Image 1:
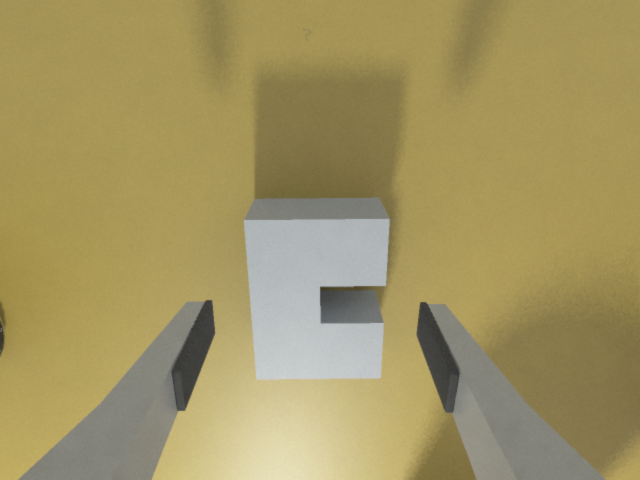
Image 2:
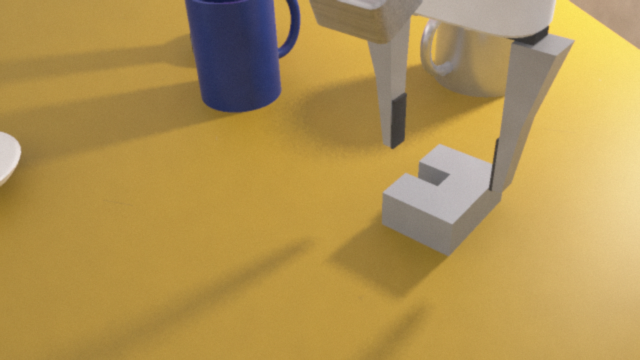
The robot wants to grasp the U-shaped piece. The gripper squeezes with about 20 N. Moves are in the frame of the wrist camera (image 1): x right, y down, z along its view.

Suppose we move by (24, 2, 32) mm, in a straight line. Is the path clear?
No.
